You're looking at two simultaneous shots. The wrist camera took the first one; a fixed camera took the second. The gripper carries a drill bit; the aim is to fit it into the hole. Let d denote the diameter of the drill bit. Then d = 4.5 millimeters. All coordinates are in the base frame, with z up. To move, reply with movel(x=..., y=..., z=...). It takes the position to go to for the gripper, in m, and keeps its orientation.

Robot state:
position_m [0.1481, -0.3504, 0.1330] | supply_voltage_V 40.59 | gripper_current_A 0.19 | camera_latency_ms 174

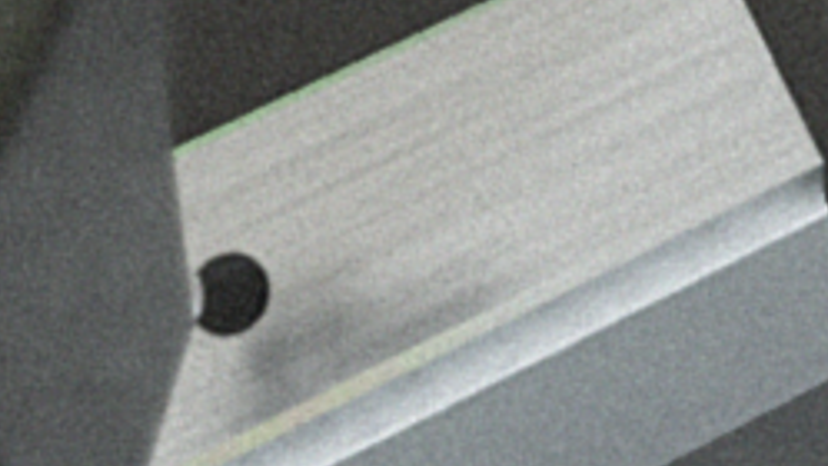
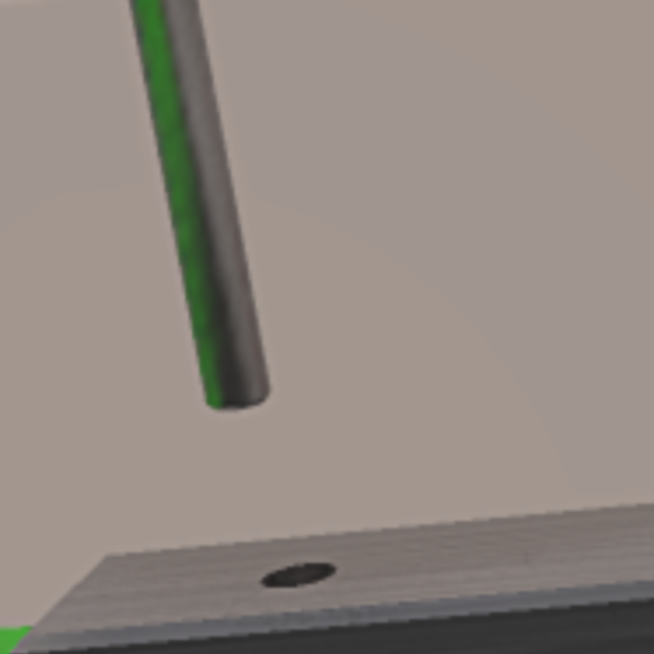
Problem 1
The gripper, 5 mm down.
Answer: movel(x=0.1481, y=-0.3504, z=0.1280)
